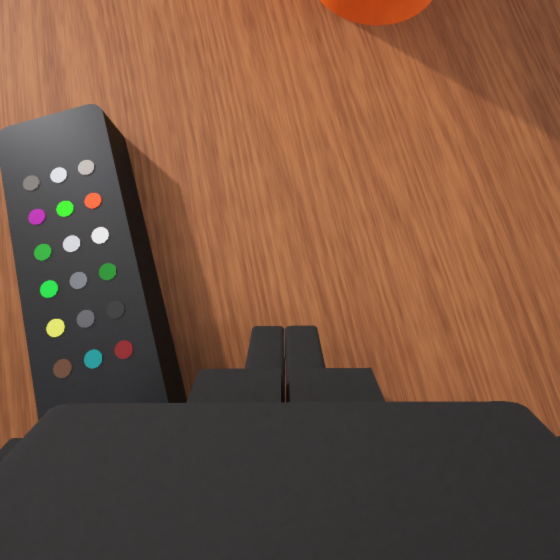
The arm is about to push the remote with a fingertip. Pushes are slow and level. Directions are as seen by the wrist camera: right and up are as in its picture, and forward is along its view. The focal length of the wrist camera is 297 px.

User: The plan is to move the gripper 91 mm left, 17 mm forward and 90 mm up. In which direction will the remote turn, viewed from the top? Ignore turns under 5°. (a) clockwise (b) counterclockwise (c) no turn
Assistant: b
